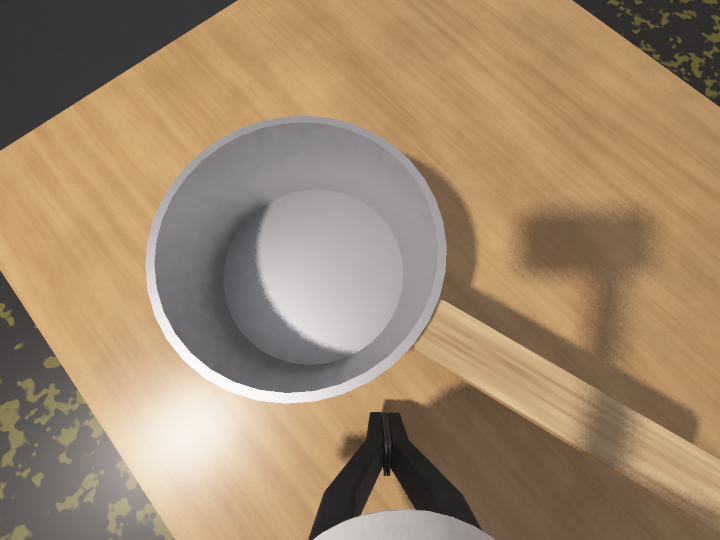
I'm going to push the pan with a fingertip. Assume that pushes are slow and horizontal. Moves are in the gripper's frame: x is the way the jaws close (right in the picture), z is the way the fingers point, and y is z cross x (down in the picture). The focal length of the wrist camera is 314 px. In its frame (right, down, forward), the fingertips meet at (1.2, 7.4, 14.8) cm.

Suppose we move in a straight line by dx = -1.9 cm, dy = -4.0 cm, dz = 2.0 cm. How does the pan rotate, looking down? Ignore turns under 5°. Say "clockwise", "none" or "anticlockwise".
none

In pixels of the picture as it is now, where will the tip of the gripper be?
(347, 329)

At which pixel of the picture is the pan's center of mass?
(326, 273)
